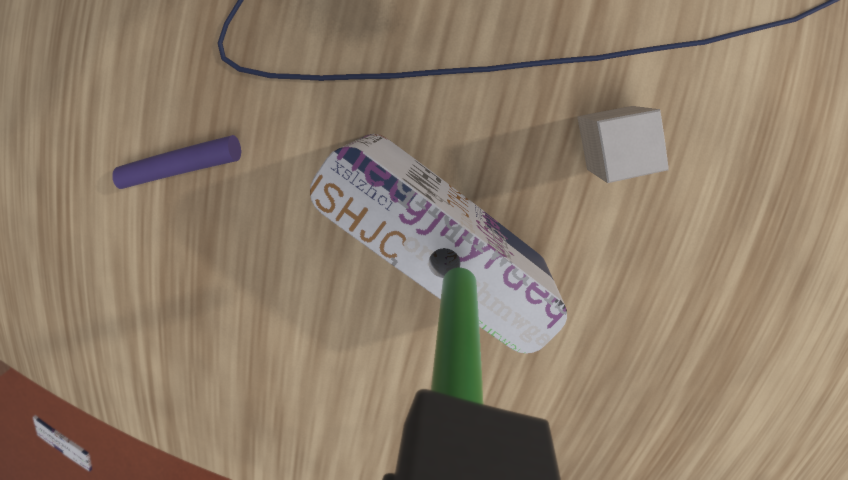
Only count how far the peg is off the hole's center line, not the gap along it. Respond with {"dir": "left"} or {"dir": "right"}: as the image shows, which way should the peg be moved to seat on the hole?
{"dir": "left"}
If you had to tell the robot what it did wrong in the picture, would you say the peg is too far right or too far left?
I'd say it's too far right.
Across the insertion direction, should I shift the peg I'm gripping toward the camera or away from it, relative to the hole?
I should shift it toward the camera.
